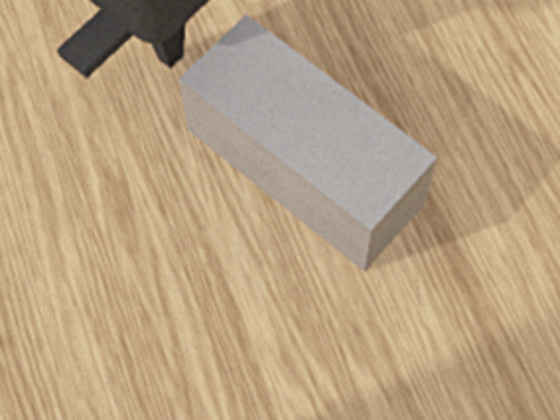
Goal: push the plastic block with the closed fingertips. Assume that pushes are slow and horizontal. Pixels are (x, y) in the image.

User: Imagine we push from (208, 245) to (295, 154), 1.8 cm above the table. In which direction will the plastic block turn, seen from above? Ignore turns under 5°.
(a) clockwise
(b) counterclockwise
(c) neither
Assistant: c
